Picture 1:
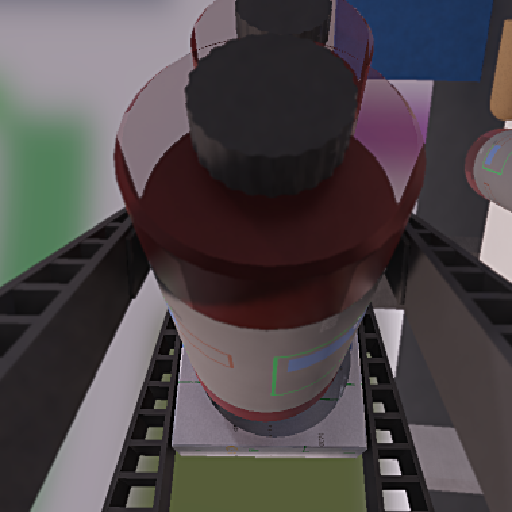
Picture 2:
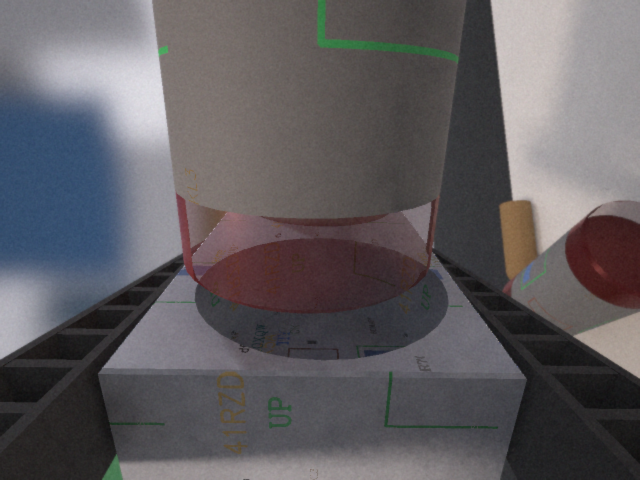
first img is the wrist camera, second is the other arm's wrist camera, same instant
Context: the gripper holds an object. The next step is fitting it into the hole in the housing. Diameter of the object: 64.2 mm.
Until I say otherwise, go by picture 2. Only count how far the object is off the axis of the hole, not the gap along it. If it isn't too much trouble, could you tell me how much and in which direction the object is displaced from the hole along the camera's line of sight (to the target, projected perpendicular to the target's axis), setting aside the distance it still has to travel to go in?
3.3 mm away from the camera
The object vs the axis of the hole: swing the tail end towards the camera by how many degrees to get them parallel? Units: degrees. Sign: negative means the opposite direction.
0
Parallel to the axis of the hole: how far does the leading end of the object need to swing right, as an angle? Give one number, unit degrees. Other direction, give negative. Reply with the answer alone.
0
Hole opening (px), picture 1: (274, 353)
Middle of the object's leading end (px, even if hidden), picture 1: (266, 341)
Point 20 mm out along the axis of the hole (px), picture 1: (275, 338)
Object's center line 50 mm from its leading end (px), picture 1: (267, 295)
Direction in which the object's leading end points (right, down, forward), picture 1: [-0.02, 0.57, 0.82]
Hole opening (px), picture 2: (321, 280)
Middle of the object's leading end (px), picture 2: (308, 254)
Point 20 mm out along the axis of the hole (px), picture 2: (323, 209)
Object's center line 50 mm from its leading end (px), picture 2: (310, 51)
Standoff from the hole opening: 6.3 mm
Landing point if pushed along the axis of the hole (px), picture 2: (308, 275)
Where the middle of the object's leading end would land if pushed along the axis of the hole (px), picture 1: (266, 345)
